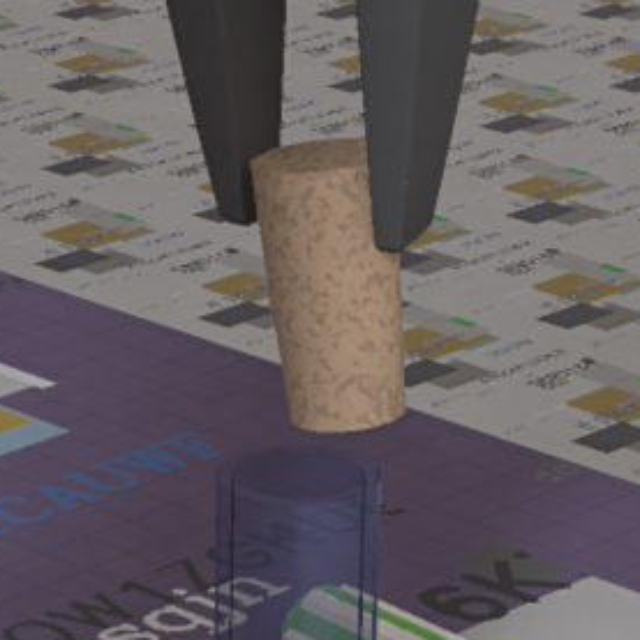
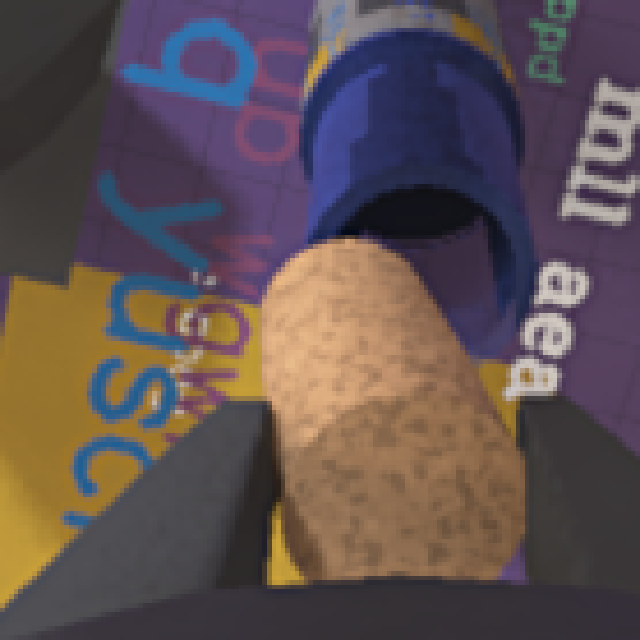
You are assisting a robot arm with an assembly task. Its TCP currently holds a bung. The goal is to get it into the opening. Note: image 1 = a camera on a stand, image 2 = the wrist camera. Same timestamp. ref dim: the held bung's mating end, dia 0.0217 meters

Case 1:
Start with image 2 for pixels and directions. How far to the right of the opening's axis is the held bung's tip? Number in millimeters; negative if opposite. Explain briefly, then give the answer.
Leading end at (344, 319), opening at (421, 275)
Gap along the axis ≈ 12.4 mm
Pushed straight in, it lands at (345, 278)
Its miss has a component of 75.2 px to the left
Scale that way ≈ 8.48 px/mm
Offset = 75.2 / 8.48 = 8.9 mm
Answer: -8.9

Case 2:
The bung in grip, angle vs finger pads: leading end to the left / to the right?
left

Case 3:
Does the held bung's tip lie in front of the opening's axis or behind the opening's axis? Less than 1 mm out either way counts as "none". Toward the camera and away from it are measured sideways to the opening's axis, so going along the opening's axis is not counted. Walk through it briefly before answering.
Image 2: leading end at (344, 319), opening at (421, 275)
Image 1: leading end at (348, 414), opening at (298, 473)
Let g be the gap along the axis, d the offset away from image 2's camera, and s the offset to the right in image 2
s ≈ -8.9 mm
In image 2 it looks 4.4 mm out along the axis: 0.37 g + 0.93 d + 0.05 s = 4.4
In image 1 it looks 10.1 mm out along the axis: 0.93 g + 0.33 d + 0.17 s = 10.1
Solving: g = 12.4 mm, d = 0.3 mm
Answer: none

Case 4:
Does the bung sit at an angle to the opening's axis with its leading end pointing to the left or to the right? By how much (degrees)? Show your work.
Leading end at (344, 319)
30 mm back along its center line: (383, 438)
If it were straight, that would be at (340, 439)
The difference has a component of 42.7 px to the right
At about 10.26 px/mm, that's 42.7 / 10.26 = 4.2 mm
Its back end leans asin(4.2 / 30) = 8° that way, so its leading end points to the left
Answer: left, 8 degrees
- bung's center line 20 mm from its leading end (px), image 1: (336, 298)
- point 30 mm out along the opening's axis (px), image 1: (301, 305)
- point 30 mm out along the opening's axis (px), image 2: (428, 381)
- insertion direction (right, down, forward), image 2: [-0.01, -0.37, 0.93]
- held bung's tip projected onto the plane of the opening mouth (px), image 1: (346, 483)

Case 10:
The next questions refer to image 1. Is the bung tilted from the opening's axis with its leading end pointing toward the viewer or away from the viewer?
toward

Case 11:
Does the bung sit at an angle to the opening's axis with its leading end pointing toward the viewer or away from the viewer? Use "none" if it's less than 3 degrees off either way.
toward

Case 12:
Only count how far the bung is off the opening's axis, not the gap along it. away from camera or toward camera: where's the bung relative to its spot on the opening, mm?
toward camera, 3.7 mm

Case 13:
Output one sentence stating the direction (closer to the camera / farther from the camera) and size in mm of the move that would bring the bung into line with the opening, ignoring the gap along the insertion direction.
Move it 3.7 mm farther from the camera.
